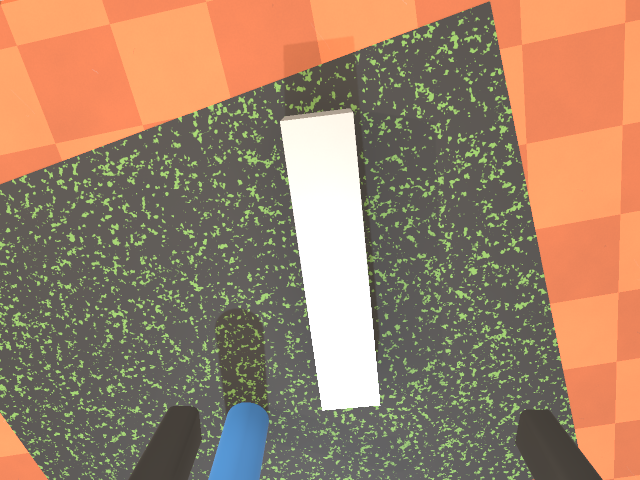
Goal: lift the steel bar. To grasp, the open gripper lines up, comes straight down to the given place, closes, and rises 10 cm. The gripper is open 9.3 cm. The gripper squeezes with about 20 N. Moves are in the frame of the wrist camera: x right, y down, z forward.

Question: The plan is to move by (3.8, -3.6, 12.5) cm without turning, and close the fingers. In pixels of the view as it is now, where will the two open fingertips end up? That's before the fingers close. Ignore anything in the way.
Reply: (324, 272) and (488, 273)

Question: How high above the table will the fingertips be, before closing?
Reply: 1.5 cm

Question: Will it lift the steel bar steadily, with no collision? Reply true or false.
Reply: false

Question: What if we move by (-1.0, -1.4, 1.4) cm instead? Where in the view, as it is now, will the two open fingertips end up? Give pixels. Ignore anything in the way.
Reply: (181, 365) and (467, 368)

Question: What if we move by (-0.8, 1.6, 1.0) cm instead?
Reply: (182, 464) and (477, 467)

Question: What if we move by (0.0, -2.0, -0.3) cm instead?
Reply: (197, 362) and (522, 364)
